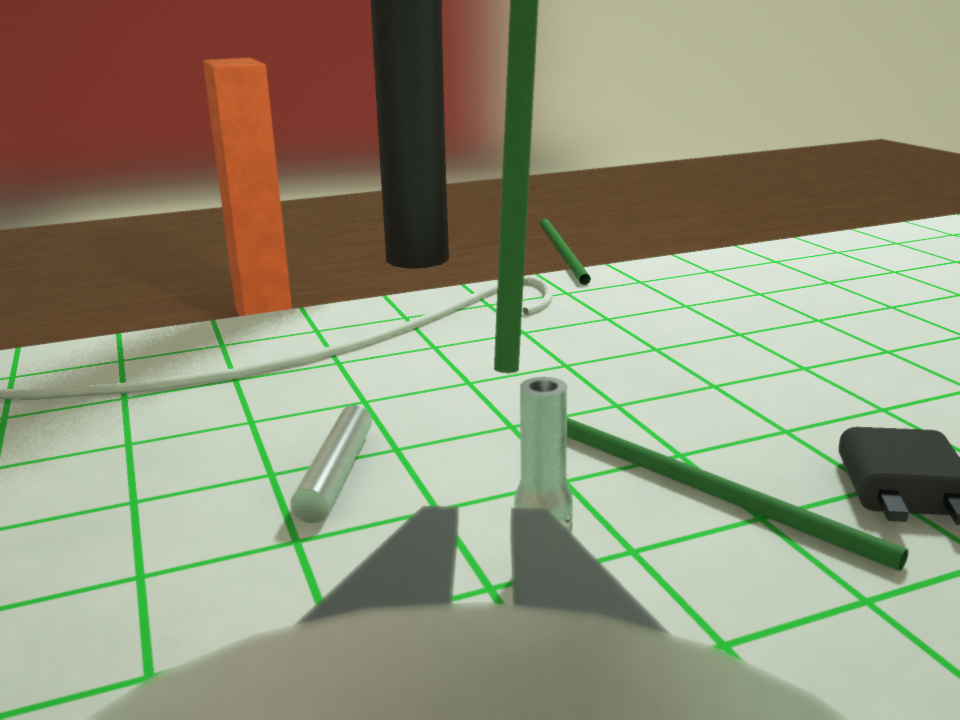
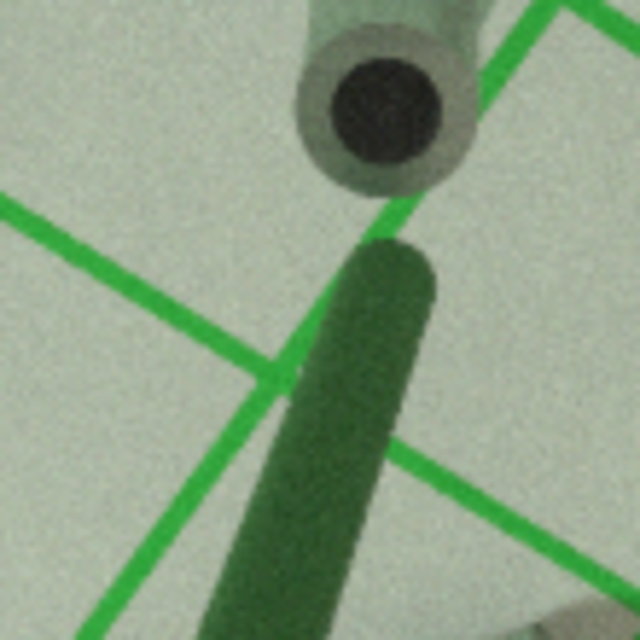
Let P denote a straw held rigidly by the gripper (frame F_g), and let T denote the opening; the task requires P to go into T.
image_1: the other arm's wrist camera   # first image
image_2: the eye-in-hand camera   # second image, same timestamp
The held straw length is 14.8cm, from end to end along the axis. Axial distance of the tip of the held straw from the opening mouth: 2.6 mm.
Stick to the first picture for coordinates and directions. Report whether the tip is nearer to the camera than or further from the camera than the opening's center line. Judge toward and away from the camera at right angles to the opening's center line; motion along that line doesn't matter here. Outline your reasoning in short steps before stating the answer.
The first picture: tip at (506, 369), opening at (543, 386)
The second picture: tip at (388, 284), opening at (386, 112)
Let g be the gap along the axis, d the offset away from the first picture's camera, and s the offset to the right in the first picture
s ≈ -11.2 mm
In the first picture it looks 5.1 mm out along the axis: 0.91 g + 0.4 d + 0.01 s = 5.1
In the second picture it looks 1.4 mm across the axis (right is positive): -0.79 d - 0.61 s = 1.4
Solving: g = 2.7 mm, d = 6.9 mm
=> further
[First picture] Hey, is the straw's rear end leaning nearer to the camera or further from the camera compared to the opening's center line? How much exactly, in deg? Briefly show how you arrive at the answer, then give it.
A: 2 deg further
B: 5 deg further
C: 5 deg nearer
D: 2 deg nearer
If it were straight, the straw would be seen about 67° from end-on
It's seen about 72° from end-on
Its rear end leans 72 - 67 = 5° further from the camera, so its tip points nearer to the camera
=> B
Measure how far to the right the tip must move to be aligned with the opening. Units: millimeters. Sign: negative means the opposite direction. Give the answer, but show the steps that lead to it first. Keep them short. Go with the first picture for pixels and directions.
Tip at (506, 369), opening at (543, 386)
Gap along the axis ≈ 2.6 mm
Pushed straight in, it lands at (506, 377)
Its miss has a component of 37.0 px to the left
Scale that way ≈ 3.3 px/mm
Offset = 37.0 / 3.3 = 11.2 mm
=> 11.2
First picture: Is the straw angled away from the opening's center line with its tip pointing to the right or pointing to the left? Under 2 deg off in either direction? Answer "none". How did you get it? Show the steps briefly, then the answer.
Tip at (506, 369)
50 mm back along its center line: (514, 205)
If it were straight, that would be at (503, 208)
The difference has a component of 10.3 px to the right
At about 3.47 px/mm, that's 10.3 / 3.47 = 3.0 mm
Its rear end leans asin(3.0 / 50) = 3° that way, so its tip points to the left
=> left
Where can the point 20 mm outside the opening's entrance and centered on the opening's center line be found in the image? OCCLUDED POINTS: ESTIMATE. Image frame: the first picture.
(543, 323)
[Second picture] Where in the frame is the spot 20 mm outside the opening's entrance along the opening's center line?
(377, 208)
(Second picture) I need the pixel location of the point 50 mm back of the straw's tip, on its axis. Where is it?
(279, 590)
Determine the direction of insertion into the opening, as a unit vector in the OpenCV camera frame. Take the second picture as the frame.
[0.00, -0.51, 0.86]
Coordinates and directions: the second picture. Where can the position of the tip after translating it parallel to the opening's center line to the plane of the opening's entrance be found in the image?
(389, 271)
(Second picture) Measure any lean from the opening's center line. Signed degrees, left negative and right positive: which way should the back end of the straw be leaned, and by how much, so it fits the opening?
+6°
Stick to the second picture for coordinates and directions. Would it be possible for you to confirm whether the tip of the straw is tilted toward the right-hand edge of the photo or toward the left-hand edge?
It is tilted toward the right-hand edge.
